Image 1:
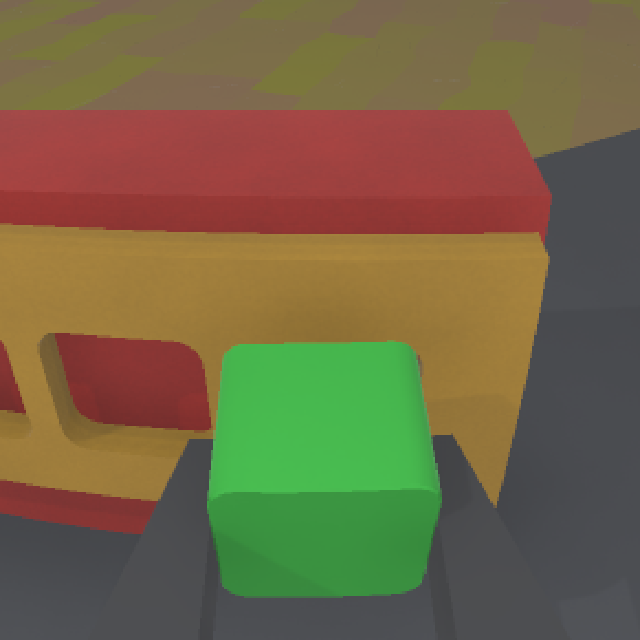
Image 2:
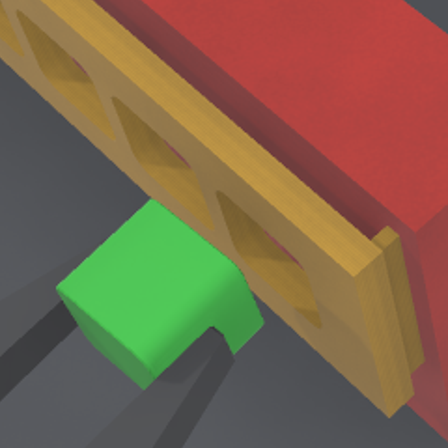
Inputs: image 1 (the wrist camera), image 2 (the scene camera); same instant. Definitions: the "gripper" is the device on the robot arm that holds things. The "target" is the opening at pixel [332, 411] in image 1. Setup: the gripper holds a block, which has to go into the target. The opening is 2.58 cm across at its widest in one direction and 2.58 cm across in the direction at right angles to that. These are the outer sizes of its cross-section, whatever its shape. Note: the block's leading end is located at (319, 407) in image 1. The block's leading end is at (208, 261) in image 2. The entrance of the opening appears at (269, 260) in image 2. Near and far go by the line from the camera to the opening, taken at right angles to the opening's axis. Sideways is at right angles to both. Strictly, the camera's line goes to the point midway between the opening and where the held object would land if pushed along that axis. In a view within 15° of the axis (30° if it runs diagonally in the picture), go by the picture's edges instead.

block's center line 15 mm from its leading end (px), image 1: (322, 501)
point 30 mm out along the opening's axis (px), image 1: (325, 581)
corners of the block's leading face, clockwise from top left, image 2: (147, 192), (241, 267), (268, 328), (179, 256)
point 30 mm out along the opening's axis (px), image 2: (138, 371)
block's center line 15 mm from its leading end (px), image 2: (145, 323)
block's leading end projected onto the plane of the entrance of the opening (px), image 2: (253, 224)
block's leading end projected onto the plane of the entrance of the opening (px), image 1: (322, 355)
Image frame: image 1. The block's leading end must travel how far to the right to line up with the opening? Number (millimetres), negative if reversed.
1.8
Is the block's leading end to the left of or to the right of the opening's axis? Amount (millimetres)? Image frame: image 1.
1.8 mm left
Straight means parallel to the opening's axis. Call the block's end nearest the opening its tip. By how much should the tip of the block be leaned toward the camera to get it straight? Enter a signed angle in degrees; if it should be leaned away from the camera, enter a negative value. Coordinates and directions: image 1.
-3°
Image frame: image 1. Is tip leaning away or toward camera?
toward
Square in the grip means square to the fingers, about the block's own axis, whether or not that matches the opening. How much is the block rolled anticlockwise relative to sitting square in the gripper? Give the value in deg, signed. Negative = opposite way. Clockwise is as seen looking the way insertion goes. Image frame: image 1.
0
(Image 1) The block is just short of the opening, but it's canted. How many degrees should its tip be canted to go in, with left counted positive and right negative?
-4°
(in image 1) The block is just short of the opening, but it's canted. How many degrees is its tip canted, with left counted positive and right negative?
+4°
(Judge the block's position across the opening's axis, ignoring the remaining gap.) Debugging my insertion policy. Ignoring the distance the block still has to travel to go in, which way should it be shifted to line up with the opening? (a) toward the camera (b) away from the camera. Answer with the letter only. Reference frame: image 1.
b
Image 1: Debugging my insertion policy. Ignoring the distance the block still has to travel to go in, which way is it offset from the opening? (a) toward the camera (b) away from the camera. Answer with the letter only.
a
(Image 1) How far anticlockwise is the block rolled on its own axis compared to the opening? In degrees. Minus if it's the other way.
-1
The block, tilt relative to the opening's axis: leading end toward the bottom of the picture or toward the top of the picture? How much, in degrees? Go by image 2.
5° up
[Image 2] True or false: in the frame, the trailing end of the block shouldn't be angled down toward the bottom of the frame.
True
